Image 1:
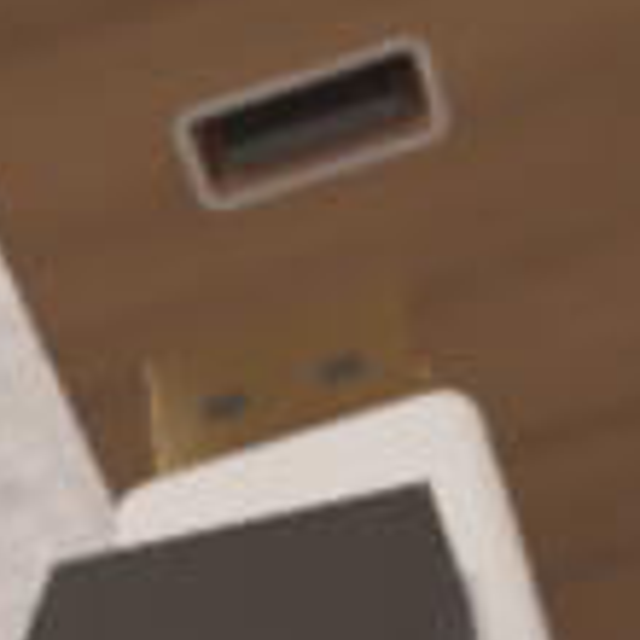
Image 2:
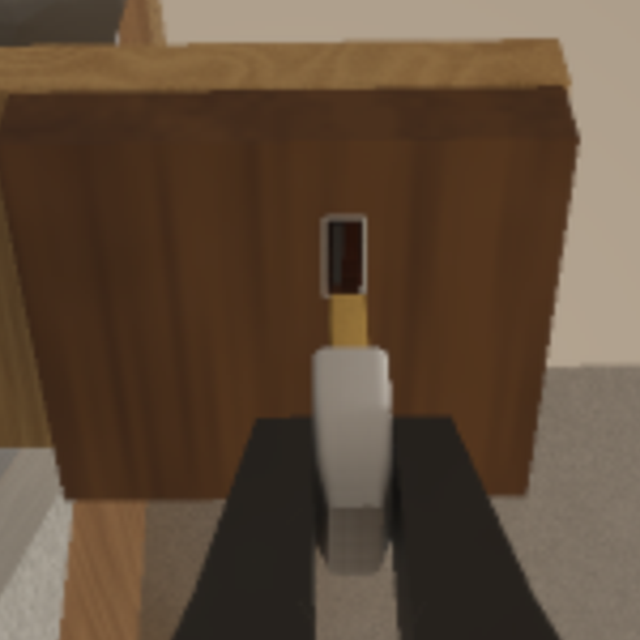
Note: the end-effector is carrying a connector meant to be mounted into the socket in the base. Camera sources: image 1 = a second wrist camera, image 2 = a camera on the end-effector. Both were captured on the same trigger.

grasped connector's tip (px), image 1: [285, 359]
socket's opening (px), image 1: [312, 125]
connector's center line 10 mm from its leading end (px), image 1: [309, 484]
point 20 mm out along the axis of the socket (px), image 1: [359, 325]
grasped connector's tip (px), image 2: [347, 332]
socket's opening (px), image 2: [344, 257]
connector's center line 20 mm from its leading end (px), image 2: [351, 443]
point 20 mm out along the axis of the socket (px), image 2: [347, 351]
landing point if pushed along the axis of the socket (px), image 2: [344, 235]
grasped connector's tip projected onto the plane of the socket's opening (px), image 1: [246, 147]

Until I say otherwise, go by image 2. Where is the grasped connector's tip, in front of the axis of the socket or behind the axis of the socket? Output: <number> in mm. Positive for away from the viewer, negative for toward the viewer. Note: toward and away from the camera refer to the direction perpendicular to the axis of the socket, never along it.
-3.6
